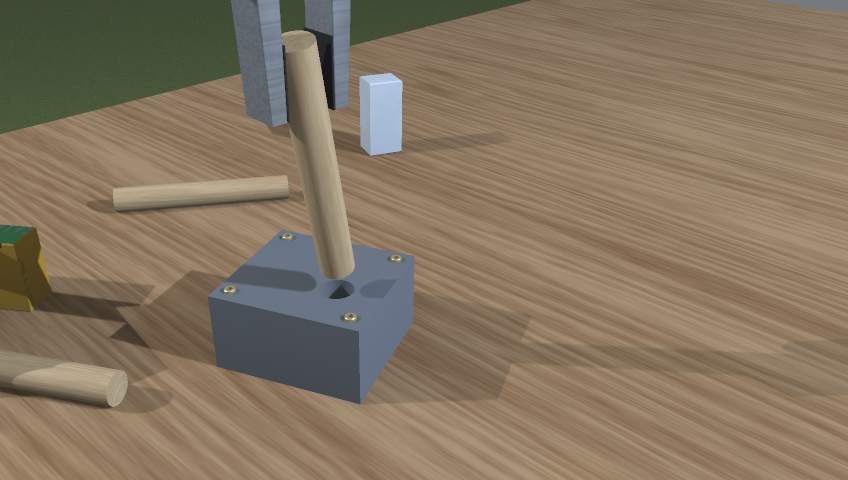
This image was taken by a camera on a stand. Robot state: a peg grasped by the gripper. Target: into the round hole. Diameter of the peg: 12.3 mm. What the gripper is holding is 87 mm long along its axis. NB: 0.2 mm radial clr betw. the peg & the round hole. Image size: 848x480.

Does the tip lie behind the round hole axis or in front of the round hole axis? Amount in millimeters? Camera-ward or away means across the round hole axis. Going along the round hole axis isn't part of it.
In front, 0.6 mm
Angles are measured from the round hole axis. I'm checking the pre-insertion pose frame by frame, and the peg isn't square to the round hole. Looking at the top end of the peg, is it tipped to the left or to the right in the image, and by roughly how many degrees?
To the left, about 6°
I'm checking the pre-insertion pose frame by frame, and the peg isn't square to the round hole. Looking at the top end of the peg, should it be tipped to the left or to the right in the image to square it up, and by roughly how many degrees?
To the right, about 6°
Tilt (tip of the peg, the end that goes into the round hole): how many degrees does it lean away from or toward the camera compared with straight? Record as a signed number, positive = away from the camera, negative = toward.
13°
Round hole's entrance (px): (336, 289)
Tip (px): (337, 266)
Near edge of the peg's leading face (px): (338, 279)
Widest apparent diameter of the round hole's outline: 36 px
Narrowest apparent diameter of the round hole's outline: 19 px
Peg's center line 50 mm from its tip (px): (314, 150)
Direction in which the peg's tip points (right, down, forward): [0.07, 0.74, 0.67]
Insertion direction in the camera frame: [-0.02, 0.88, 0.48]
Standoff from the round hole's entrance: 9.7 mm
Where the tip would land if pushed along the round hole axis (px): (338, 290)
